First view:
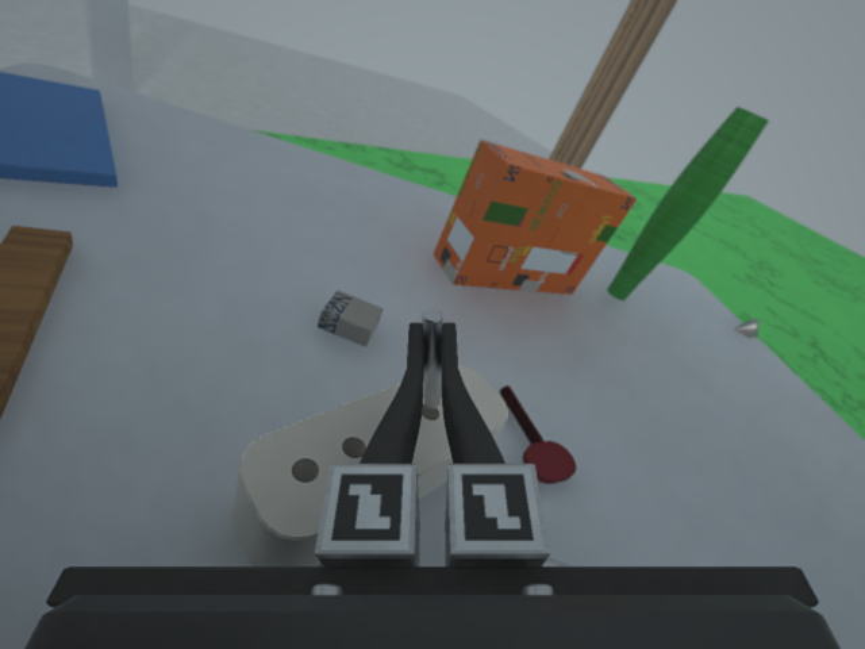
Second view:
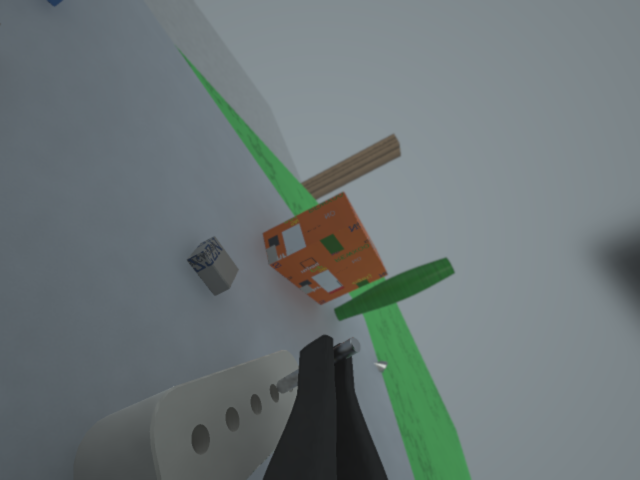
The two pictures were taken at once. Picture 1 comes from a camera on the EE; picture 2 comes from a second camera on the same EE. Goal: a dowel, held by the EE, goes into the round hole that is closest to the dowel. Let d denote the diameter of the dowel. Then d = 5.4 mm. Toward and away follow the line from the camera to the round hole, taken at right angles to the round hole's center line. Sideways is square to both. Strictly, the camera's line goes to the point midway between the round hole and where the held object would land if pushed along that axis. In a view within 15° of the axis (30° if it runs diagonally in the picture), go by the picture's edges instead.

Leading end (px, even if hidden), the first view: (432, 402)
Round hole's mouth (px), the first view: (429, 411)
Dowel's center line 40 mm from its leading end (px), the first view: (432, 319)
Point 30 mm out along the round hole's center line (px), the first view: (464, 349)
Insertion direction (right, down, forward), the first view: [-0.35, 0.74, 0.57]
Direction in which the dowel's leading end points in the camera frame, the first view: [0.00, 0.70, 0.72]
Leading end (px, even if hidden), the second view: (281, 387)
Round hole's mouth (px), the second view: (274, 393)
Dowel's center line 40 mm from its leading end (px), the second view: (352, 346)
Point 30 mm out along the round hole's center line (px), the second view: (340, 366)
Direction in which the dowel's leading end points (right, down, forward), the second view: [-0.68, 0.57, 0.46]
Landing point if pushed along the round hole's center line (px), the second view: (274, 389)
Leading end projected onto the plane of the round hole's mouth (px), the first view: (429, 408)
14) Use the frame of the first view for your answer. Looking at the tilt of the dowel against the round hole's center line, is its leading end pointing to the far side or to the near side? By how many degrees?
Far side, 16 deg
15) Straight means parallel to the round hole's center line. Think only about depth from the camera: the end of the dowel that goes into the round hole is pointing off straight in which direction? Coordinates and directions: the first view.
Away from the camera
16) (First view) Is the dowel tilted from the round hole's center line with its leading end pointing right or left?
Right
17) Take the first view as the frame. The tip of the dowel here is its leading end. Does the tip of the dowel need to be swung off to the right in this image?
No.
